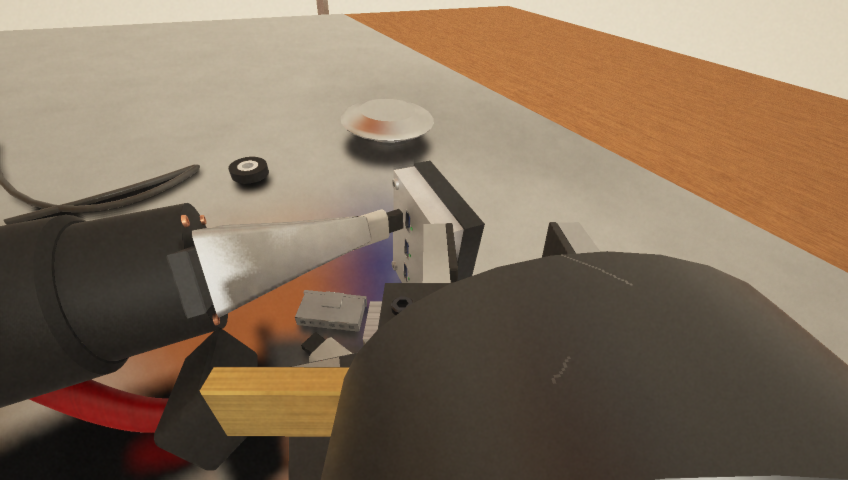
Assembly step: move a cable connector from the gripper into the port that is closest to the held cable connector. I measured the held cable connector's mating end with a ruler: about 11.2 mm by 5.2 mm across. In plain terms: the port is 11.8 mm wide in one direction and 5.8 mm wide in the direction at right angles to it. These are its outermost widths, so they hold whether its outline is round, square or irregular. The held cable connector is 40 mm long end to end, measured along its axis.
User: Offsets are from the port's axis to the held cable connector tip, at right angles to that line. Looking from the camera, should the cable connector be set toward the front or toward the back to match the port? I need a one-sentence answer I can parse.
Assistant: It should be set toward the front.
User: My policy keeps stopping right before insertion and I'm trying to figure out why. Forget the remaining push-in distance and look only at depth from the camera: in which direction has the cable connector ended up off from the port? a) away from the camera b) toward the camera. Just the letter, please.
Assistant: a
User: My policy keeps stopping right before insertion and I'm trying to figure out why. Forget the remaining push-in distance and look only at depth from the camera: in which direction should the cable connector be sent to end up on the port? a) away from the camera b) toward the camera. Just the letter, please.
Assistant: b
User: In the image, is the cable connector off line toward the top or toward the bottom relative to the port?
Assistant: Toward the top
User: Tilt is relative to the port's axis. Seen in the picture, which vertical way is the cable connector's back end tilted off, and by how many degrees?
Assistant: Down, 5°
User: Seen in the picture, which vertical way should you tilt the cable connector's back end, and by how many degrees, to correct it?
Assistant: Up, 5°
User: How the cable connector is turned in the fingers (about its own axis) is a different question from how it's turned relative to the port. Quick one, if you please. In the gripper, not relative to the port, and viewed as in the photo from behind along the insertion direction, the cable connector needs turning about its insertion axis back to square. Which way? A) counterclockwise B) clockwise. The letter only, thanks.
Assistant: A
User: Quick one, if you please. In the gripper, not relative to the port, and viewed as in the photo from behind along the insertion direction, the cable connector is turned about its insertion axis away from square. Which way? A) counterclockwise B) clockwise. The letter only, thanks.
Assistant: B
